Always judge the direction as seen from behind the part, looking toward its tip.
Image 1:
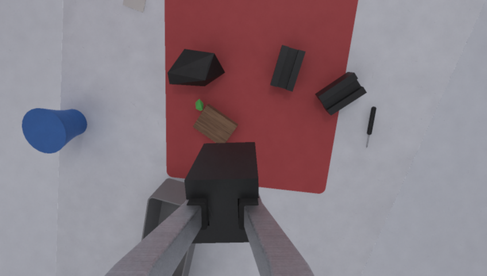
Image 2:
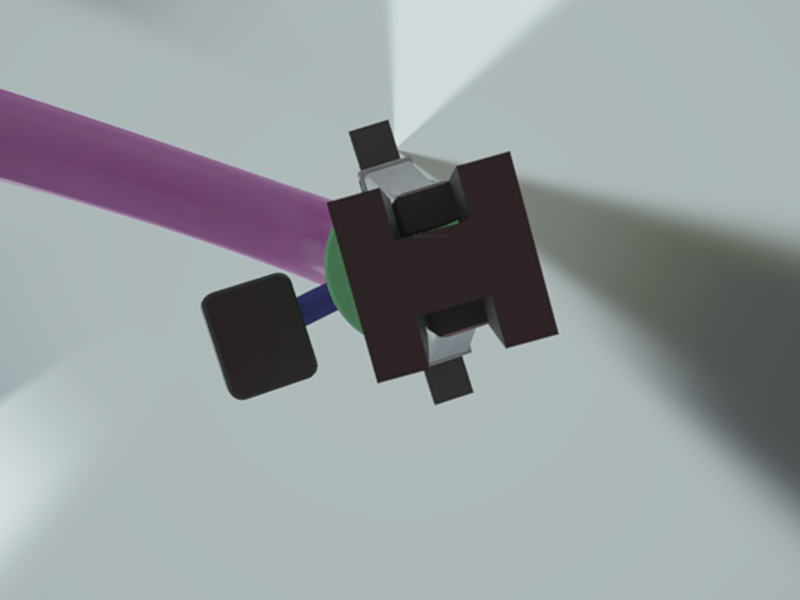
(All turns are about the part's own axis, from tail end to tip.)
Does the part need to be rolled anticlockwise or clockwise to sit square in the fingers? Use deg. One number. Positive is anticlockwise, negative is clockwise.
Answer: -2
